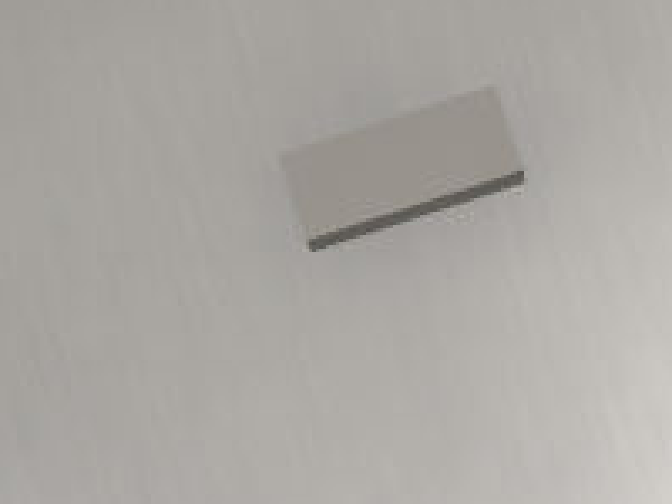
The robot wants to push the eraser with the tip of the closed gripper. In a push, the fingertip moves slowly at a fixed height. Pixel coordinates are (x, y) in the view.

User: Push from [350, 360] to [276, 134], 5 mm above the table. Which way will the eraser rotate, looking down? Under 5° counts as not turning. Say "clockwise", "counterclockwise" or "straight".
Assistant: clockwise
